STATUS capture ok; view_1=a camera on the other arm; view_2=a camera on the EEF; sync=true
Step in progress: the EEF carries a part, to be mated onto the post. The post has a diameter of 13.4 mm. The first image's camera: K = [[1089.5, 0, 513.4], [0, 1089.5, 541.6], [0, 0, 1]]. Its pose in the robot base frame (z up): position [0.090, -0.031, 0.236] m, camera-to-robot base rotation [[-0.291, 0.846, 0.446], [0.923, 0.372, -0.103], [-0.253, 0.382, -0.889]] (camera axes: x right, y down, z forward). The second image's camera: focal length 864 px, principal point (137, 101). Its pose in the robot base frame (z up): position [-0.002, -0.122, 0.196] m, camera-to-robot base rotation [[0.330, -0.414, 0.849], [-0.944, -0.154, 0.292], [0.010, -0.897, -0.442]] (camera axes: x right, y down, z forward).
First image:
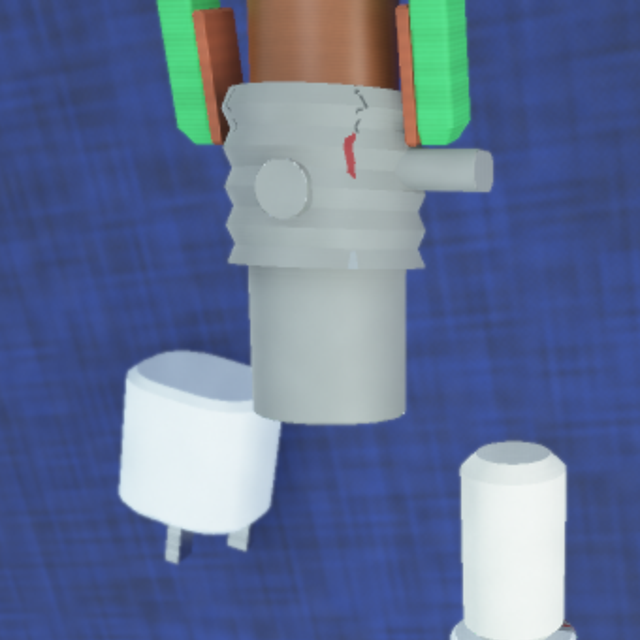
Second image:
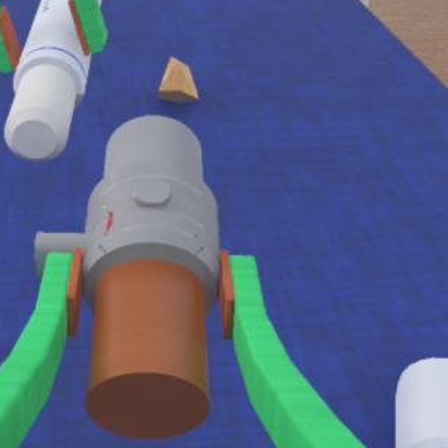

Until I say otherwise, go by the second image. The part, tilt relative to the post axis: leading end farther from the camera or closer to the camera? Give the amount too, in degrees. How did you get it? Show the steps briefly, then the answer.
If it were straight, the part would be seen about 30° from end-on
It's seen about 37° from end-on
Its tail end leans 37 - 30 = 7° farther from the camera, so its leading end points closer to the camera
Final answer: Closer, 7°
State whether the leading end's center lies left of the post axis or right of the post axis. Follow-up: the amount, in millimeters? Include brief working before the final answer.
Leading end at (153, 154), post at (34, 139)
Gap along the axis ≈ 3.3 mm
Pushed straight on, it lands at (153, 146)
Its miss has a component of 119.1 px right
Scale that way ≈ 4.75 px/mm
Offset = 119.1 / 4.75 = 25.1 mm
Final answer: Right, 25.1 mm
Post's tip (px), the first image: (513, 452)
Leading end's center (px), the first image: (330, 411)
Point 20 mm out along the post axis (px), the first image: (512, 293)
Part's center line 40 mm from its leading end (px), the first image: (325, 84)
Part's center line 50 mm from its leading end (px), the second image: (149, 342)
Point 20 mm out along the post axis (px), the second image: (20, 190)
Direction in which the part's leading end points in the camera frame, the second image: [0.03, -0.55, 0.83]
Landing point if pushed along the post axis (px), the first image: (331, 435)
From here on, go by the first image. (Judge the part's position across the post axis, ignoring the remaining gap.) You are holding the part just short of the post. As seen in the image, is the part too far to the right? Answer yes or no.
No
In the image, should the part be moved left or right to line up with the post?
Right
